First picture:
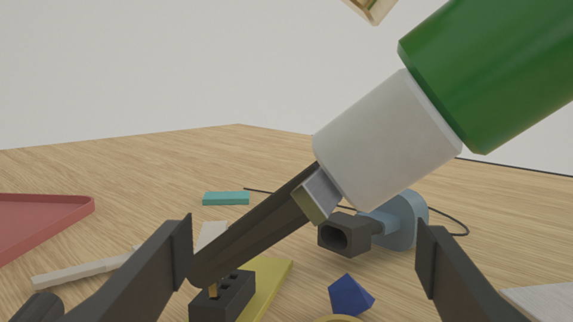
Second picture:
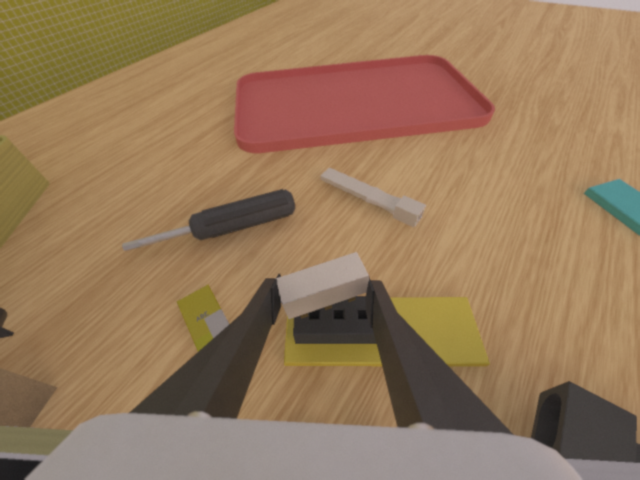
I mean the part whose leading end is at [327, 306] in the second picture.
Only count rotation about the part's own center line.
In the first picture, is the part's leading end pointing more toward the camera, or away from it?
Away

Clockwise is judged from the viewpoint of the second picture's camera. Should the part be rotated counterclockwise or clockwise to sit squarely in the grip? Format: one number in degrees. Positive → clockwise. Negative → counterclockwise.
20

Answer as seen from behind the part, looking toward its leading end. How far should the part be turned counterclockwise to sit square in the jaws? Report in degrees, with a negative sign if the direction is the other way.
-20
